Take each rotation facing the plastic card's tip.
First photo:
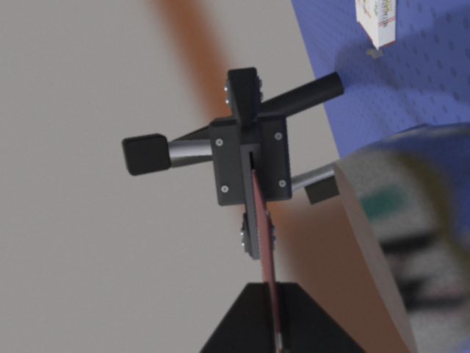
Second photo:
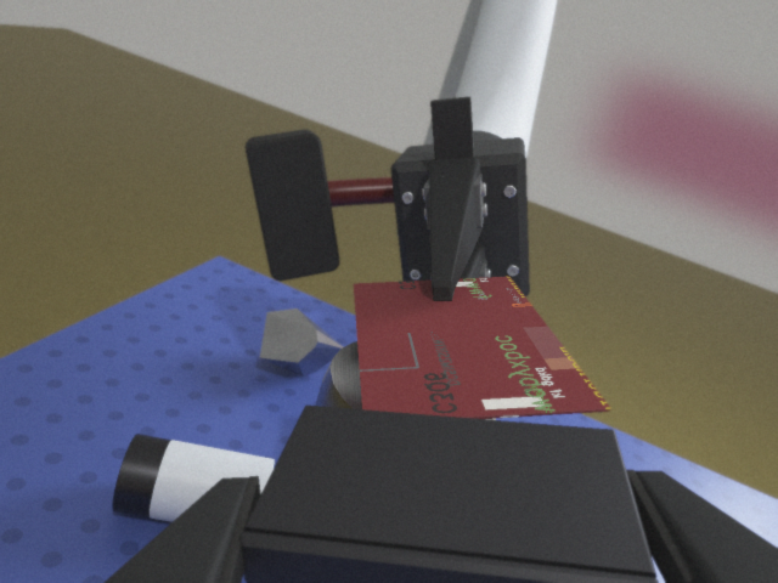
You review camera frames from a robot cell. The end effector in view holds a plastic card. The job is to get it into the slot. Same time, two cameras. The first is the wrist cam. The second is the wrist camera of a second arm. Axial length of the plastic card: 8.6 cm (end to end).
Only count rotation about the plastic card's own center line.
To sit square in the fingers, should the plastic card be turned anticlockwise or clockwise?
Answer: anticlockwise
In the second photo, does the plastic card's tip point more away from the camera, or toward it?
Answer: toward
